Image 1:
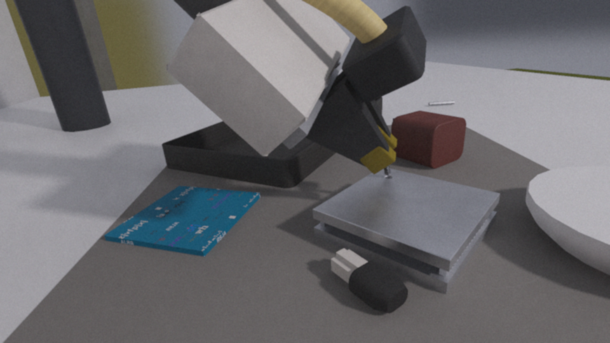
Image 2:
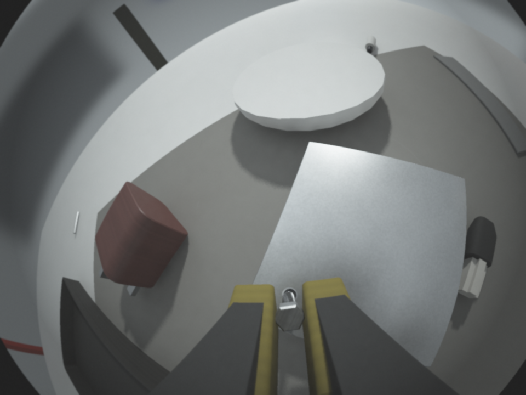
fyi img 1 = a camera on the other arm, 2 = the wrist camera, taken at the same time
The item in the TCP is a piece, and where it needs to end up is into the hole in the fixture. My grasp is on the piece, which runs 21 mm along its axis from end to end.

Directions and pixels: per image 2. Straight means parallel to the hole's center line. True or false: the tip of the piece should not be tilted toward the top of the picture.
True
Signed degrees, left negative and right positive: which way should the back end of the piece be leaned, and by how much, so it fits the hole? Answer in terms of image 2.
-13°
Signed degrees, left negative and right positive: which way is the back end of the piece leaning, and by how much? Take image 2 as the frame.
+13°
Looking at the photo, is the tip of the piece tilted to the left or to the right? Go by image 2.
To the left.
